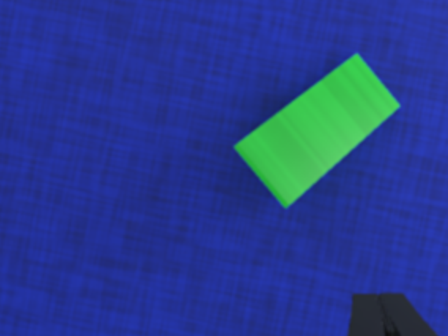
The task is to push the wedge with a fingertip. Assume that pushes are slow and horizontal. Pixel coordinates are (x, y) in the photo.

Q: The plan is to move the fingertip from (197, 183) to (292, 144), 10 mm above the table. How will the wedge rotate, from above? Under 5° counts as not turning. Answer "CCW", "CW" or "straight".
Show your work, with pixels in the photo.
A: In the photo, it goes mostly right.
The center of mass is at (306, 139).
The push's line passes through the center of mass.
Pushing right, through the center of mass, slides it with almost no turn.
Answer: straight
